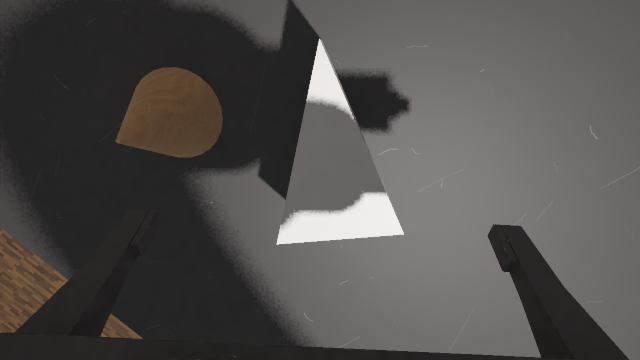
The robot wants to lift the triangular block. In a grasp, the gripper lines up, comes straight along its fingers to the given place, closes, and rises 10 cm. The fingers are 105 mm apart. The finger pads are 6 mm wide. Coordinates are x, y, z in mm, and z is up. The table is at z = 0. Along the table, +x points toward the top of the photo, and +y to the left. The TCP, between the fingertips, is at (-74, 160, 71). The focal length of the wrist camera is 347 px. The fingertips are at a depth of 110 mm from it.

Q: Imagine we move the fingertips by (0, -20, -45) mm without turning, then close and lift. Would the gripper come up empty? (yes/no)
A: no

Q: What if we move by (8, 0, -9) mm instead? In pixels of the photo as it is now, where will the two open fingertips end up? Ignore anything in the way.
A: (168, 183) and (482, 196)

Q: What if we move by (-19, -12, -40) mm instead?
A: (233, 213) and (470, 223)
